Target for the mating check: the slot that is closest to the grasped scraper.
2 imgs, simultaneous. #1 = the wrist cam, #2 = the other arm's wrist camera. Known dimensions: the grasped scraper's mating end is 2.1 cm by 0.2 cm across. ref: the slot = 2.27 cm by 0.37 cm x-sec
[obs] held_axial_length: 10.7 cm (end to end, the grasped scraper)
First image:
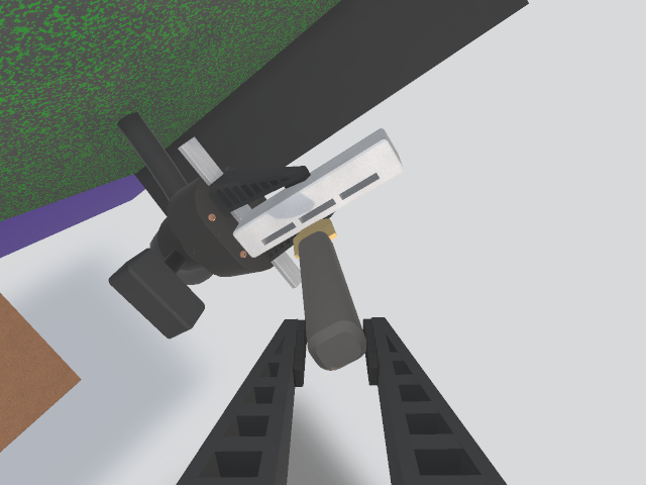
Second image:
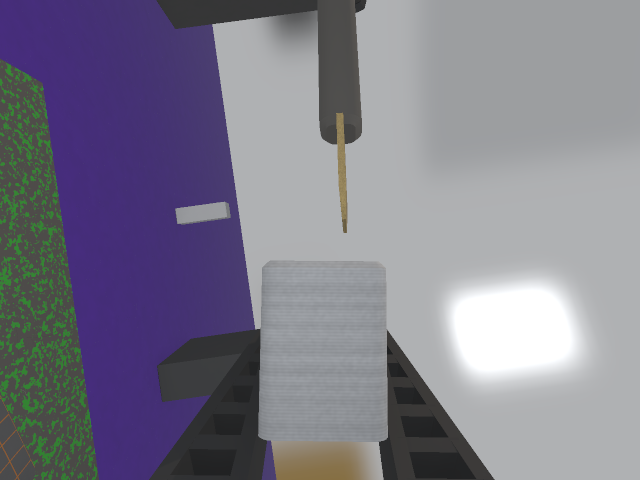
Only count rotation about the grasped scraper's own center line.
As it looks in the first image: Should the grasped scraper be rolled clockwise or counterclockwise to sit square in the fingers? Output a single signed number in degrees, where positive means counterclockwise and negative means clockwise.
-27

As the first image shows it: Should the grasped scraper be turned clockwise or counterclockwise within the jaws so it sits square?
clockwise

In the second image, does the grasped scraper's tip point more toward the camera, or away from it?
toward
